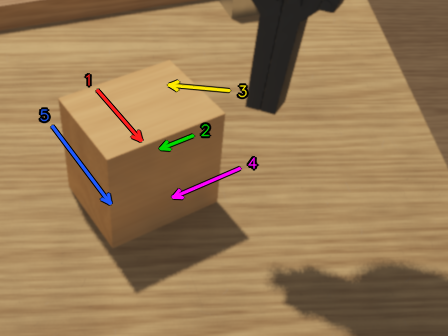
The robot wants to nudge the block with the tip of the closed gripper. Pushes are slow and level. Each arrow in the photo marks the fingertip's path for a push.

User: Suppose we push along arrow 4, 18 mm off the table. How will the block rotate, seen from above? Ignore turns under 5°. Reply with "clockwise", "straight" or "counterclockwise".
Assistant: clockwise
